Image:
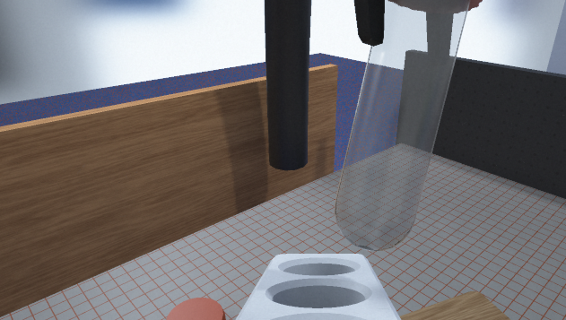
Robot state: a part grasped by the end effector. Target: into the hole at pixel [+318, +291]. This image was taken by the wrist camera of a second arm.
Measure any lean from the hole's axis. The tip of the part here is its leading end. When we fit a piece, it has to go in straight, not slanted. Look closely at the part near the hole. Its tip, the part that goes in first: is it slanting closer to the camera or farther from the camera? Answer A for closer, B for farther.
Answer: B
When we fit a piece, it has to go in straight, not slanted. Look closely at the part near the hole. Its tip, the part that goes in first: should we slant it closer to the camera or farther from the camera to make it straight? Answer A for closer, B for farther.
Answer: A
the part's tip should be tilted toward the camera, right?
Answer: yes
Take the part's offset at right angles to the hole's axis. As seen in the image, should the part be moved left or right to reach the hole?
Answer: Left
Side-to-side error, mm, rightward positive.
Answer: 14 mm
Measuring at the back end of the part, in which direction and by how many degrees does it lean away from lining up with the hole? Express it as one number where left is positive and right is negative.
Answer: -13.2°
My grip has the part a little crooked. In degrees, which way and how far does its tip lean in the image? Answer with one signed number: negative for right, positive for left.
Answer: 13.2°
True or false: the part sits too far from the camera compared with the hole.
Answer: True
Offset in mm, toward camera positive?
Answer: -6 mm
